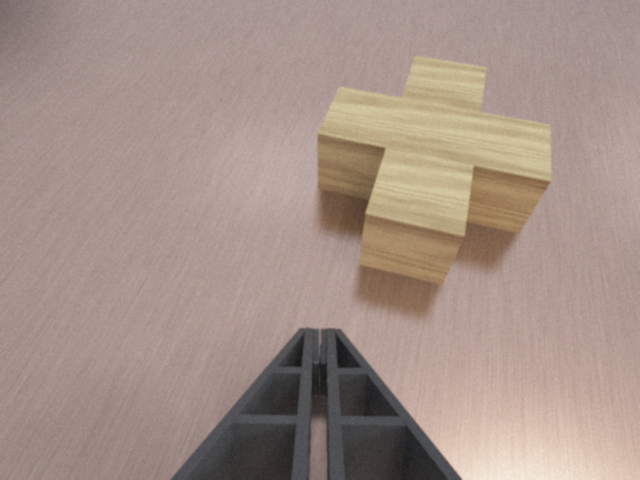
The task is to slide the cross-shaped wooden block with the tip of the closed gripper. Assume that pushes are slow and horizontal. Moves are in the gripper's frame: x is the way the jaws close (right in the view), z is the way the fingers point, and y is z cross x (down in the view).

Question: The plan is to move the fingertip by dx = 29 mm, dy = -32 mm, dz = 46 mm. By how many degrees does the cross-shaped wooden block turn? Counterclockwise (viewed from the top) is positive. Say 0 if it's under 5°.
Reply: 0
